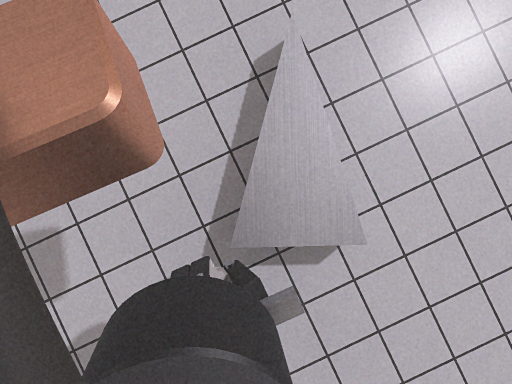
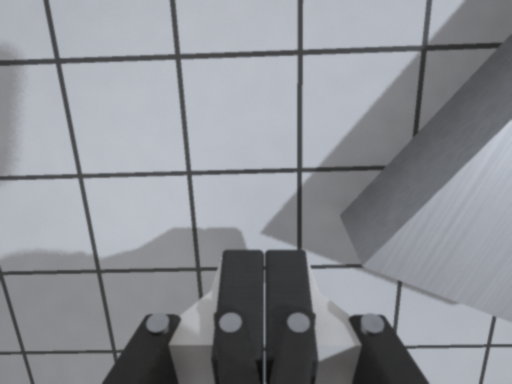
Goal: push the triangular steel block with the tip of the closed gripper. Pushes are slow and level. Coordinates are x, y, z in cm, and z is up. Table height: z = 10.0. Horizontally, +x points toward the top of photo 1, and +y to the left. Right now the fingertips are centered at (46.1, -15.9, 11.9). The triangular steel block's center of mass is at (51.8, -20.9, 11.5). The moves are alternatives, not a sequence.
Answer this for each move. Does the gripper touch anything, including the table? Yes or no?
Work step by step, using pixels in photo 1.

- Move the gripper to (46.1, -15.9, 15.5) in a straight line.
Path of the gripper's tip: (197, 278) to (183, 299)
Height above the table: 1.9 cm to 5.5 cm
Nothing is in the way.
Answer: No

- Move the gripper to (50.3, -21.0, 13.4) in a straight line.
Path of the gripper's tip: (197, 278) to (300, 198)
Height above the table: 1.9 cm to 3.4 cm
After 0.9 cm, a finger hits the triangular steel block at (230, 247).
Answer: Yes

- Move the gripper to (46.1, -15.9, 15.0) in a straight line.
Path of the gripper's tip: (197, 278) to (185, 295)
Height above the table: 1.9 cm to 5.0 cm
Nothing is in the way.
Answer: No

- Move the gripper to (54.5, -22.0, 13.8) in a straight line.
Path of the gripper's tip: (197, 278) to (322, 108)
Height above the table: 1.9 cm to 3.8 cm
After 0.9 cm, a finger hits the triangular steel block at (230, 247).
Answer: Yes
